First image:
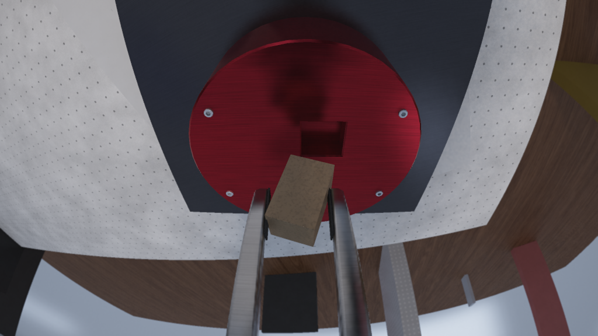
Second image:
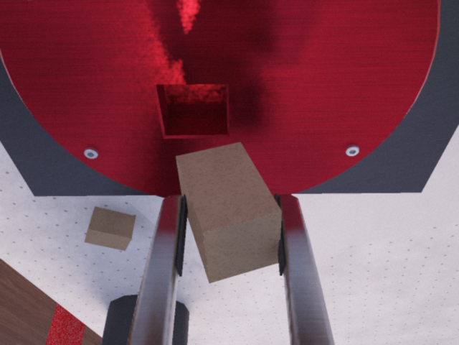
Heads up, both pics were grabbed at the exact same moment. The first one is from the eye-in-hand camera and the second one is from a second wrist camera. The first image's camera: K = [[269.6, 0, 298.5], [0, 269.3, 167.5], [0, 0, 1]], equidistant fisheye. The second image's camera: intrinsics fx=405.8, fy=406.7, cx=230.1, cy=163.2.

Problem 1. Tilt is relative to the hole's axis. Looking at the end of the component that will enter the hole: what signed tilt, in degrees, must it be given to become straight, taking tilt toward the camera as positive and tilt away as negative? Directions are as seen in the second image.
12.3°
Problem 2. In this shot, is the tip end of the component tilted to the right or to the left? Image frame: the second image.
It's tilted to the left.
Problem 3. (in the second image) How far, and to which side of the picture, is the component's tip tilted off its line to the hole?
16.6° to the left
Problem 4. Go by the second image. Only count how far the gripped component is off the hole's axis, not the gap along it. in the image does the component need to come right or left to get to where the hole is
left
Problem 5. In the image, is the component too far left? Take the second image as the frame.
No
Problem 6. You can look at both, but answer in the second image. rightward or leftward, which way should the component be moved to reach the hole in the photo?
leftward
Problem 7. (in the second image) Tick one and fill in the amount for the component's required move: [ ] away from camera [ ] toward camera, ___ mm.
Toward camera, 1.1 mm
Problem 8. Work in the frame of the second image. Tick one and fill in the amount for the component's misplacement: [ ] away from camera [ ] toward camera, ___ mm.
Away from camera, 1.1 mm
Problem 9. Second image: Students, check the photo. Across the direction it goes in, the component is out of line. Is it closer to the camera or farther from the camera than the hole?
Farther
